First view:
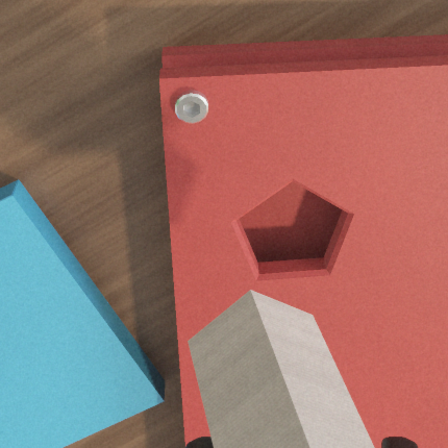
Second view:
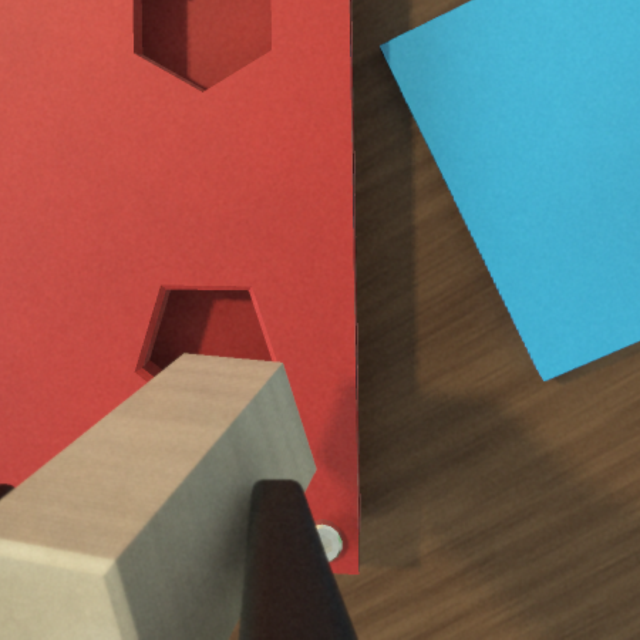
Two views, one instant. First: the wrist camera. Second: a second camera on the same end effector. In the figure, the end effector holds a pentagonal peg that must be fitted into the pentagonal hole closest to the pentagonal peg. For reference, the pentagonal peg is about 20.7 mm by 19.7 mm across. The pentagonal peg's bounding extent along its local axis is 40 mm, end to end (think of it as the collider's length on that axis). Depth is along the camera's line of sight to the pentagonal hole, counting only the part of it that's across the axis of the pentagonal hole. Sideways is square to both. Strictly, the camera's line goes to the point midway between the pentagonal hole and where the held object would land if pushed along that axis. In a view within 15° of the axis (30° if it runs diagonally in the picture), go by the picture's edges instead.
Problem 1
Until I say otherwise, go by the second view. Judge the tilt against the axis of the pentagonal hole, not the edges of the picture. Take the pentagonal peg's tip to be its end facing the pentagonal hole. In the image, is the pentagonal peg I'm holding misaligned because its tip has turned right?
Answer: Yes
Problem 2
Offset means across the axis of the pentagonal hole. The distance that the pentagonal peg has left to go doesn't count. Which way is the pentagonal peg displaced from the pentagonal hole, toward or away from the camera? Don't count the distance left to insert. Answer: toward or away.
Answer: toward
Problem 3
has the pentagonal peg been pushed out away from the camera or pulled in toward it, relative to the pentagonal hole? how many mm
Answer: pulled in toward the camera, 5 mm
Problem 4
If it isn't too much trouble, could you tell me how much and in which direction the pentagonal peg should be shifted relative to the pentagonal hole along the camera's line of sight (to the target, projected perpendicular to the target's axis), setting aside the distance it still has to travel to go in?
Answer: 5 mm away from the camera
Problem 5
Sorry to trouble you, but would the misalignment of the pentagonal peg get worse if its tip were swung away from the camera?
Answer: No
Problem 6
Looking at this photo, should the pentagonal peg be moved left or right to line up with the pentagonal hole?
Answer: It should be moved left.
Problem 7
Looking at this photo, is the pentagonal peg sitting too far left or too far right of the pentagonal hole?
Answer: It's sitting too far right.
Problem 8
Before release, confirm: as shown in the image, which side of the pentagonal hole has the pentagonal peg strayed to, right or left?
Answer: Right
